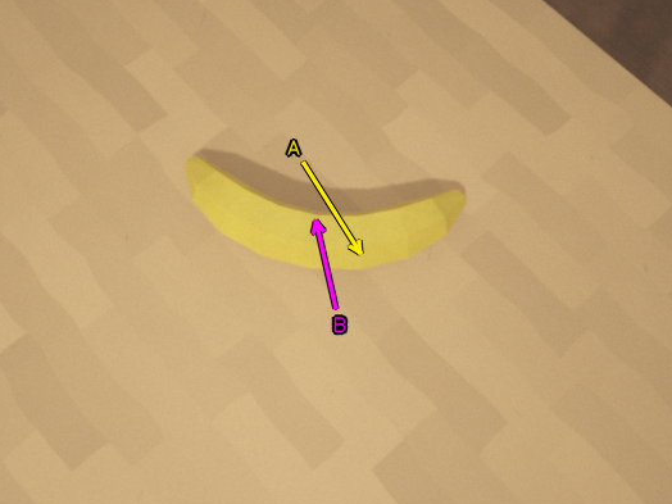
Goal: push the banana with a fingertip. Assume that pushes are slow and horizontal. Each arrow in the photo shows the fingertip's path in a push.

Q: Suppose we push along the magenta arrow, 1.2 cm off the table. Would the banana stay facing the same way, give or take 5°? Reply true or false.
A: true
